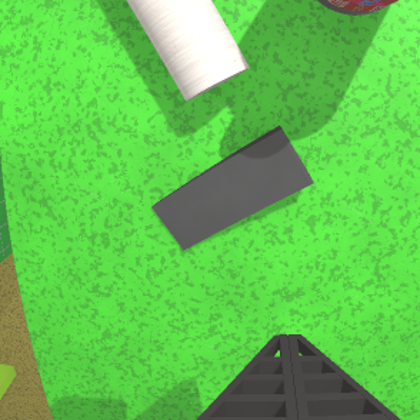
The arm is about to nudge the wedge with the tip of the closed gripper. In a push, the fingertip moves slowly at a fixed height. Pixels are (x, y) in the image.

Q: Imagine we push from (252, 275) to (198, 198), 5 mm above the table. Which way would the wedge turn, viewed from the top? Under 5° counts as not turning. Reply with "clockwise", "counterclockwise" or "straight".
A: clockwise
